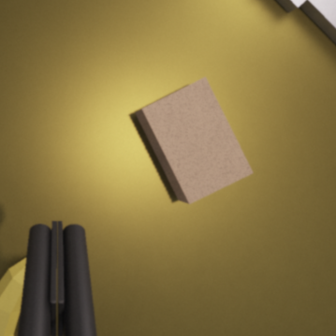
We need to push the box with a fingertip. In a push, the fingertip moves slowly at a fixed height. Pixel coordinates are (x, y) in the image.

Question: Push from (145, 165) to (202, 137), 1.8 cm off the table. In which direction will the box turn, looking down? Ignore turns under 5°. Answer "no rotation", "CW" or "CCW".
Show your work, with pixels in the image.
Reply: In the image, it goes mostly right.
The center of mass is at (191, 141).
The push's line passes through the center of mass.
Pushing right, through the center of mass, slides it with almost no turn.
Answer: no rotation
